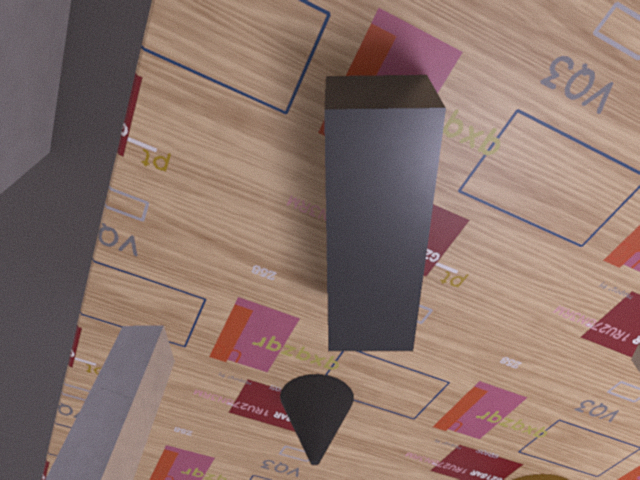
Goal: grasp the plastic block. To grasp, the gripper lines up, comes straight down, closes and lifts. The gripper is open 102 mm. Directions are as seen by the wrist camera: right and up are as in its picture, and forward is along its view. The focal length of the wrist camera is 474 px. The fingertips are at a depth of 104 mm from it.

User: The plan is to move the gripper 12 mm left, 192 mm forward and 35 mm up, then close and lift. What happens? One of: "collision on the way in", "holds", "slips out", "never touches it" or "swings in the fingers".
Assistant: collision on the way in

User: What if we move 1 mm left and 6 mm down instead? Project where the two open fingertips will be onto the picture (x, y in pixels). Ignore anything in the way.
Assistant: (165, 367) and (631, 366)

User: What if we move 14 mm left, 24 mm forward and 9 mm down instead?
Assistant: (149, 356) and (525, 355)

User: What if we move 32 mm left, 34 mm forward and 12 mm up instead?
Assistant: (99, 276) and (448, 272)

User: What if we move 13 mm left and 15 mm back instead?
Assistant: (81, 357) and (622, 354)

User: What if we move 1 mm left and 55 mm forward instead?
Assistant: (218, 306) and (522, 303)

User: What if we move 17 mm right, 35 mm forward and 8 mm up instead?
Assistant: (265, 287) and (615, 284)
